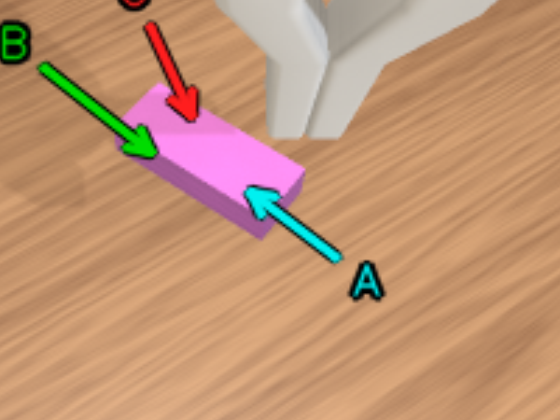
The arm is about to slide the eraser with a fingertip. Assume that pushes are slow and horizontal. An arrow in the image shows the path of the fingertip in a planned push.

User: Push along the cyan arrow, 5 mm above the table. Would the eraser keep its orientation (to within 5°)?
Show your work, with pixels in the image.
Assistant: The push goes from (336, 257) to (250, 192).
In the image, it goes mostly left.
The center of mass is at (208, 158).
The push's line passes through the center of mass.
Pushing left, through the center of mass, slides it with almost no turn.
Answer: Yes
